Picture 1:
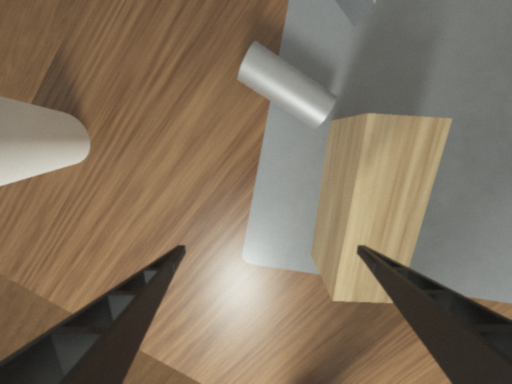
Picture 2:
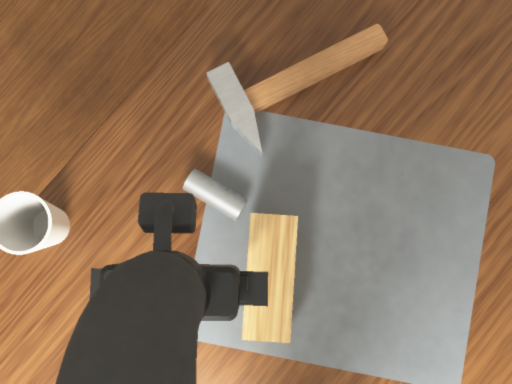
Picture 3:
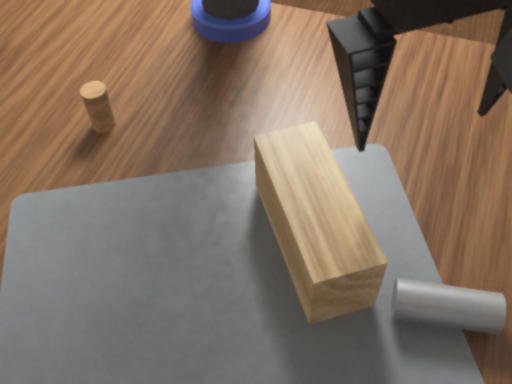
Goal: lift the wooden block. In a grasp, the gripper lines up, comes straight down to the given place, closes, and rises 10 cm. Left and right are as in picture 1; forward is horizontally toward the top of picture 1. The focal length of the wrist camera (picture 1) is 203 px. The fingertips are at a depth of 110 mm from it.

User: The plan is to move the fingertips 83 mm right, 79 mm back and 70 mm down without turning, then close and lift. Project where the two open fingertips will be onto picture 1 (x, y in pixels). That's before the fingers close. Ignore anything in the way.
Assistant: (301, 281) and (395, 281)

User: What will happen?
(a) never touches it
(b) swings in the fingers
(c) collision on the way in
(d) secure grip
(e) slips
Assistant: a

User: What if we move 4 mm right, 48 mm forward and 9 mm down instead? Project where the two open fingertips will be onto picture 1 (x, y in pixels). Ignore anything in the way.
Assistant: (190, 157) and (367, 158)

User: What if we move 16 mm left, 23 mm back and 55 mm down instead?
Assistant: (190, 239) and (301, 239)
